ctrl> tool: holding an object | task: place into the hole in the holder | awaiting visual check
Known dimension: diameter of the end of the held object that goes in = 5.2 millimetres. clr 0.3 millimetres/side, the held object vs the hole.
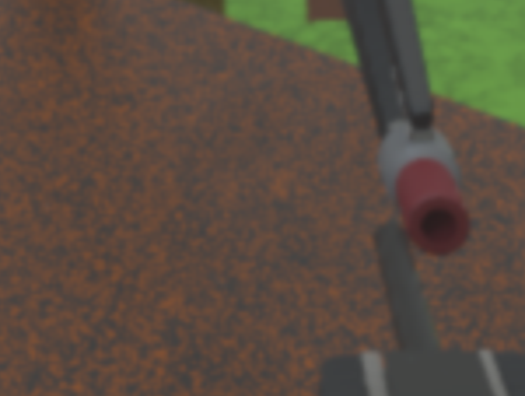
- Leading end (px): (390, 238)
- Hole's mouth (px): (439, 225)
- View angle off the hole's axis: 29°
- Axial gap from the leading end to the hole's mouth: 3.2 mm
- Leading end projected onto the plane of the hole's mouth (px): (387, 227)
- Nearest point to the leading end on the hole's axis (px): (442, 236)
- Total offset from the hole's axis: 8.0 mm
